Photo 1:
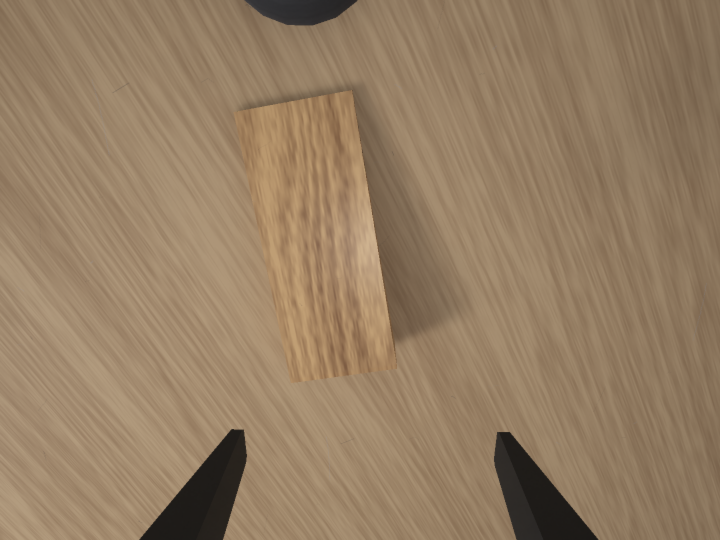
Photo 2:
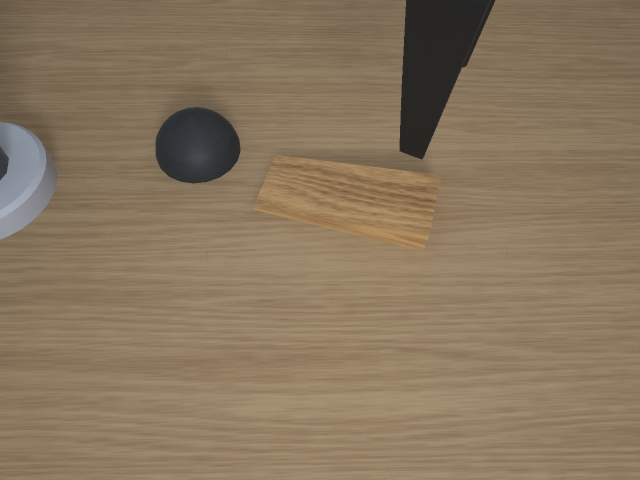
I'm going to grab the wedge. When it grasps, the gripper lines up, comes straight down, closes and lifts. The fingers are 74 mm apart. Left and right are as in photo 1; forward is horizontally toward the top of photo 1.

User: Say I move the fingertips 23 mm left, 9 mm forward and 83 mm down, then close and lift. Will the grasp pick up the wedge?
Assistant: Yes.

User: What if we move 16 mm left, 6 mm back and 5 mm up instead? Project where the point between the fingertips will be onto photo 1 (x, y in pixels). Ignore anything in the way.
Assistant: (314, 470)

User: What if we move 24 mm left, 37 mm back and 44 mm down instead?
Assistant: (311, 441)

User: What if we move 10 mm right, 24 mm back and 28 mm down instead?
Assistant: (397, 442)

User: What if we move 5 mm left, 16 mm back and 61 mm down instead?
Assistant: (359, 374)

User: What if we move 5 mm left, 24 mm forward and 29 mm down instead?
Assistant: (356, 326)

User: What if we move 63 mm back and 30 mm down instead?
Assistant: (368, 516)

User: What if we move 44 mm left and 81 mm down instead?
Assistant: (273, 318)
